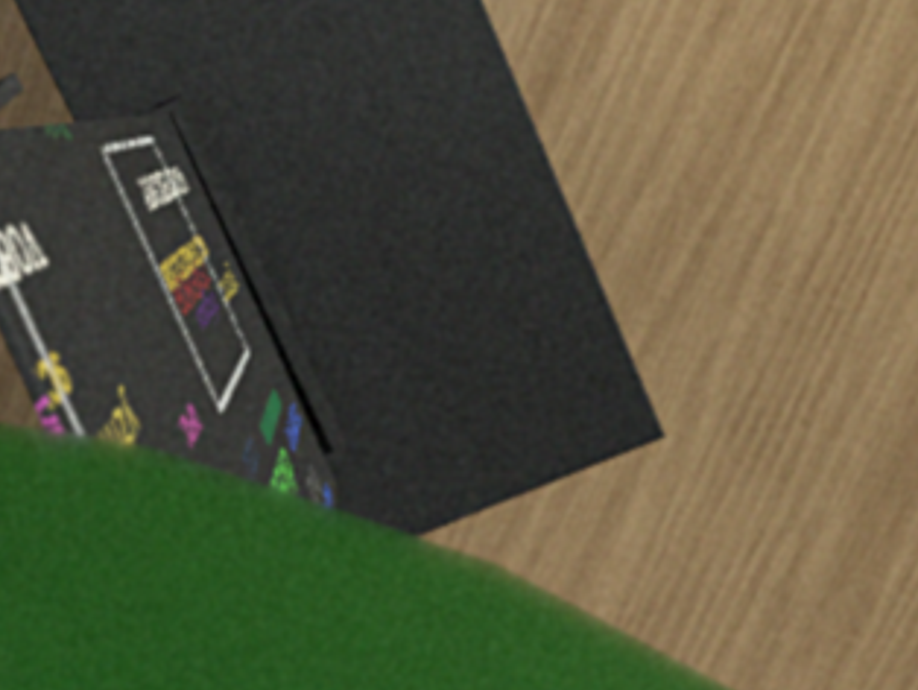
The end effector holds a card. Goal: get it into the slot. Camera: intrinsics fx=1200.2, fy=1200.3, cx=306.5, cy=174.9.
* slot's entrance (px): (248, 289)
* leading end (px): (251, 303)
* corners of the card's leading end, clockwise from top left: (167, 126), (173, 123), (333, 478), (327, 480)
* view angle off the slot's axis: 18°
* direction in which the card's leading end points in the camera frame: [0.05, -0.07, 1.00]
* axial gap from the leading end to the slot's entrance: 13.9 mm
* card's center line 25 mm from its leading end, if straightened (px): (237, 373)
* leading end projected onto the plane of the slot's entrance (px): (257, 273)

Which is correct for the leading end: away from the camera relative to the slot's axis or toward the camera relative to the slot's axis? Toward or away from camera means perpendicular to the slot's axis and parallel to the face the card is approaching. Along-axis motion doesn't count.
toward

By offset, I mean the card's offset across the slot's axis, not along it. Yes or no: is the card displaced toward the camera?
Yes

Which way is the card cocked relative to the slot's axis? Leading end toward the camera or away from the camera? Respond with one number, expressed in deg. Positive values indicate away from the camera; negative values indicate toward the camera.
+7
